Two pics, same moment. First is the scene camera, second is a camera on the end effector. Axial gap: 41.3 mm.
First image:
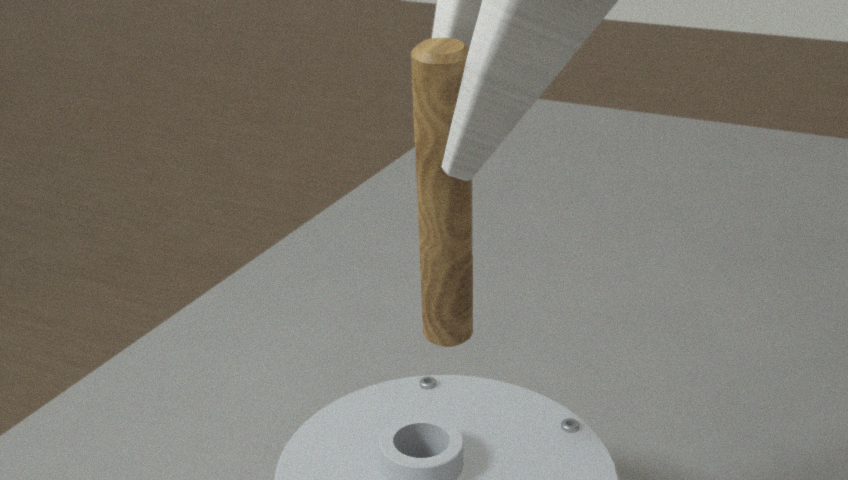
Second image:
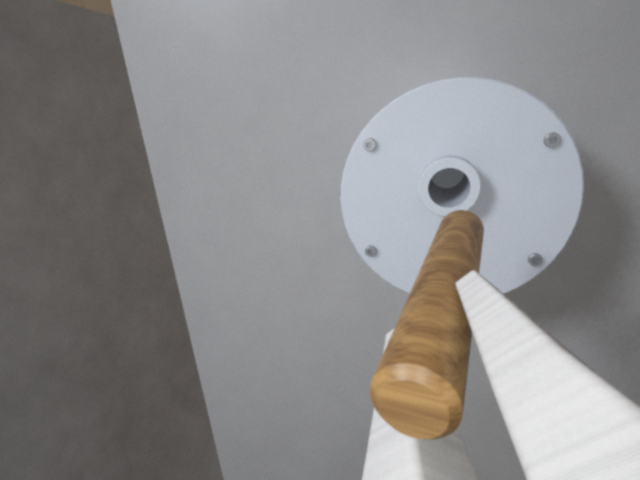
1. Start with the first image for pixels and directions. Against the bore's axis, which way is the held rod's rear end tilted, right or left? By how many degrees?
2° left
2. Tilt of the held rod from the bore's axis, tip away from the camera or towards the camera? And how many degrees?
8° away
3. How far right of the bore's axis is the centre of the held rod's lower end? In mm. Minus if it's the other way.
9
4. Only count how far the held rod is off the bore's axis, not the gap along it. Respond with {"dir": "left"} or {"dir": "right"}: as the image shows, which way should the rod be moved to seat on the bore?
{"dir": "left"}
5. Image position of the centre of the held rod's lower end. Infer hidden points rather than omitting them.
(448, 335)
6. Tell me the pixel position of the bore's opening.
(421, 440)
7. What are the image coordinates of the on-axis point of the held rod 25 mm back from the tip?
(446, 271)
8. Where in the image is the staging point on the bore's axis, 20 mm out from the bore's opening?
(421, 390)
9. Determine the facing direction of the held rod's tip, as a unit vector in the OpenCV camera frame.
[0.03, 0.84, 0.54]
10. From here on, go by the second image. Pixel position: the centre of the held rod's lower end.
(461, 228)
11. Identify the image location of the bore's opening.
(448, 188)
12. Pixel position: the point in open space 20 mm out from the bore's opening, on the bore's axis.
(450, 197)
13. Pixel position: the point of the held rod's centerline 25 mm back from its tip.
(455, 252)
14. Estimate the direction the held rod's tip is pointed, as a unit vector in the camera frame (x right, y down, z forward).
[0.40, -0.34, 0.85]
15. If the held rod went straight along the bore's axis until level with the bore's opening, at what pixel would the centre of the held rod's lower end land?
(456, 203)
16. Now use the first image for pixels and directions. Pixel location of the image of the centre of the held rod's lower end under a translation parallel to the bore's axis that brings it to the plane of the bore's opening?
(446, 439)
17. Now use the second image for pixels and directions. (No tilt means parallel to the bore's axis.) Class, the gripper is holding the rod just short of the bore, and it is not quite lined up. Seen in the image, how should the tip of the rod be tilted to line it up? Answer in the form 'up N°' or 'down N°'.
down 2°
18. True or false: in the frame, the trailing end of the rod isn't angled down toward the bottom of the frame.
False
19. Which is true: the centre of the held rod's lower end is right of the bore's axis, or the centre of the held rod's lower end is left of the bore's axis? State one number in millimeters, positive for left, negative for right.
-4
